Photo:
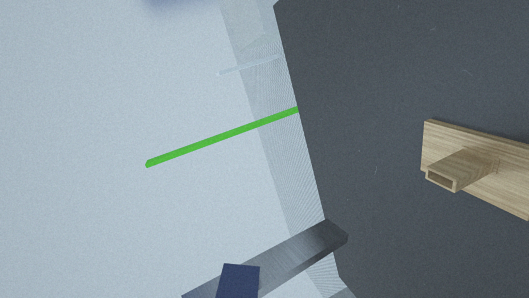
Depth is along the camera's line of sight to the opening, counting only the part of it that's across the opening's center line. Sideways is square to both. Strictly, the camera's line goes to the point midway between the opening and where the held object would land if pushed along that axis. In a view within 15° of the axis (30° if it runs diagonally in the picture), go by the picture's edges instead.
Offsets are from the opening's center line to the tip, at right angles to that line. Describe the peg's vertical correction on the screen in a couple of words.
Move it down
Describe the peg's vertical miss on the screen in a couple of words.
Too far up
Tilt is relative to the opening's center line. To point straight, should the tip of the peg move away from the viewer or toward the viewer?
toward
